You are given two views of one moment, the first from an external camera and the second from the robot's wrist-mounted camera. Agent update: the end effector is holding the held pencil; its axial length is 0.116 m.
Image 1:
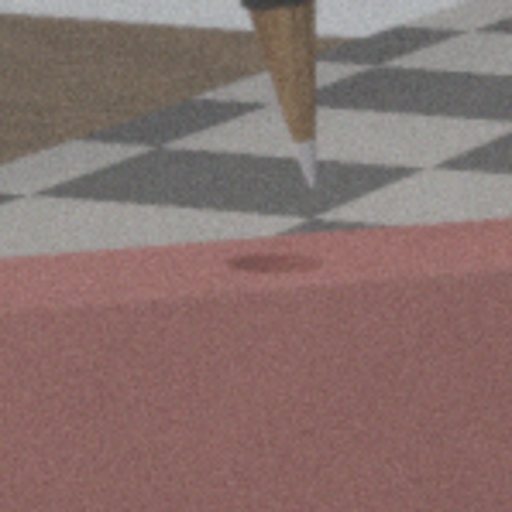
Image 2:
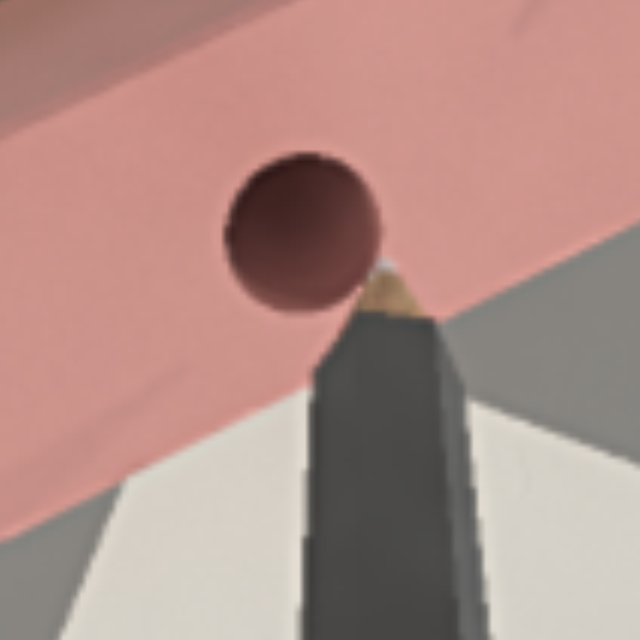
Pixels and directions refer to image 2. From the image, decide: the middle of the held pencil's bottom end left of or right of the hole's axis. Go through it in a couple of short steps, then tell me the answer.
Leading end at (384, 264), hole at (303, 233)
Gap along the axis ≈ 10.1 mm
Pushed straight in, it lands at (361, 228)
Its miss has a component of 57.5 px right
Scale that way ≈ 12.86 px/mm
Offset = 57.5 / 12.86 = 4.5 mm
Answer: Right
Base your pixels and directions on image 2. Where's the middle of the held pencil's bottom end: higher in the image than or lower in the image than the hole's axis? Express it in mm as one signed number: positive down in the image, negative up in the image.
-0.1
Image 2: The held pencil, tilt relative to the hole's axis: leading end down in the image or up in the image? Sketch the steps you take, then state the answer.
Leading end at (384, 264)
50 mm back along its center line: (393, 546)
If it were straight, that would be at (541, 503)
The difference has a component of 37.7 px down in the image
At about 17.98 px/mm, that's 37.7 / 17.98 = 2.1 mm
Its tail end leans asin(2.1 / 50) = 2° that way, so its leading end points up in the image
Answer: Up
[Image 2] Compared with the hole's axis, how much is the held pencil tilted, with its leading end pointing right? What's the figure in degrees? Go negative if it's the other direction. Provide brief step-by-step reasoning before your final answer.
Leading end at (384, 264)
50 mm back along its center line: (393, 546)
If it were straight, that would be at (541, 503)
The difference has a component of 146.5 px left
At about 17.35 px/mm, that's 146.5 / 17.35 = 8.4 mm
Its tail end leans asin(8.4 / 50) = 10° that way, so its leading end points right
Answer: 10
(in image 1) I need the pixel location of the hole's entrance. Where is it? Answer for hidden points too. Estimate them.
(276, 263)
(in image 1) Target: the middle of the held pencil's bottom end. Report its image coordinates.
(312, 185)
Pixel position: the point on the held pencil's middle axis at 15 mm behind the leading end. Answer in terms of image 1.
(293, 70)
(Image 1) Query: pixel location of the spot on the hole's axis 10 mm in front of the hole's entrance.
(276, 185)
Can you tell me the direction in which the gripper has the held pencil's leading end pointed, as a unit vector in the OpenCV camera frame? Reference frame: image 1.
[0.13, 0.97, 0.21]
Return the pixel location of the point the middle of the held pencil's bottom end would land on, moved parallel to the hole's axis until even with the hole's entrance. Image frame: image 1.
(311, 263)
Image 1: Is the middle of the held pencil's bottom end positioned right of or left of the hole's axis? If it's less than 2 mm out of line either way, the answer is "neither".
Right
